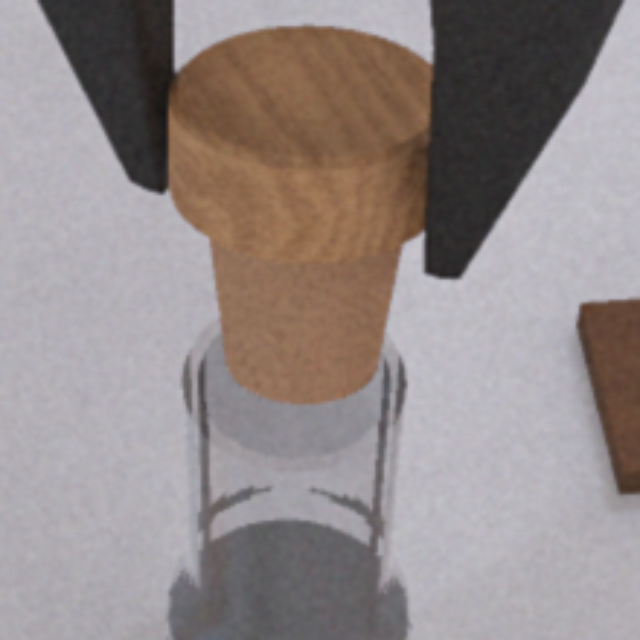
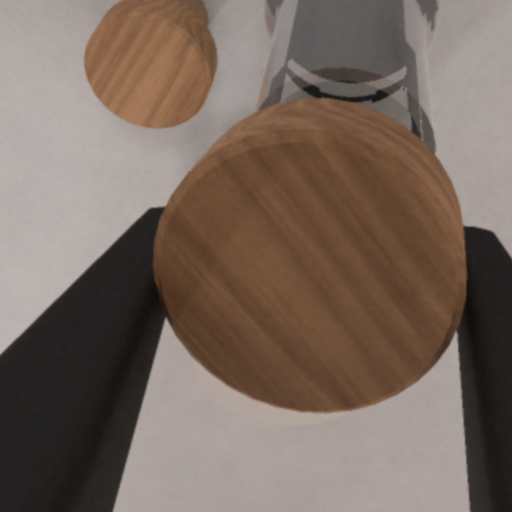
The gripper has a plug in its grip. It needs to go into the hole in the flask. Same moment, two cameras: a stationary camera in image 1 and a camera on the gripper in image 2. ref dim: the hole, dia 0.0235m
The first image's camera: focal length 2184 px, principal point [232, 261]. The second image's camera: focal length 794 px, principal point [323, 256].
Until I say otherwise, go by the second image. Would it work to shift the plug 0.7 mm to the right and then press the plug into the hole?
No. That move goes the wrong way. Tilt the plug's rear end 5° to the right and 14° away from the viewer, pivoting on its leading end. Shift the plug 0.7 mm to the left. Then guide it straight in.

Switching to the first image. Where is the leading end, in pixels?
[301, 357]

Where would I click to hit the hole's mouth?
[294, 380]

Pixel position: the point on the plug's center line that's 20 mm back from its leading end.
[306, 217]

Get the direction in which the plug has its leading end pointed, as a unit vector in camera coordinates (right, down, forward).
[-0.01, 0.83, 0.56]

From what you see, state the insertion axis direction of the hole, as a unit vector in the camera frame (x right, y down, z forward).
[0.01, 0.65, 0.76]

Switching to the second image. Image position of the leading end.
[345, 167]

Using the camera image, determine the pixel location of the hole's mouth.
[341, 154]

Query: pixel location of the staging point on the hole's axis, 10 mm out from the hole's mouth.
[338, 193]

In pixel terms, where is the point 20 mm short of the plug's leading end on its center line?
[326, 221]

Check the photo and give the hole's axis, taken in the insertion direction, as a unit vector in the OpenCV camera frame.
[0.06, -0.64, 0.77]

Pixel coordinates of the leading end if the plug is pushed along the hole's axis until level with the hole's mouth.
[346, 151]

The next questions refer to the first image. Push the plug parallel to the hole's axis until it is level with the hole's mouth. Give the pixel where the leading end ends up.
[301, 379]

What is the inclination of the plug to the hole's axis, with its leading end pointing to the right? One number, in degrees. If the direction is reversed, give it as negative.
0
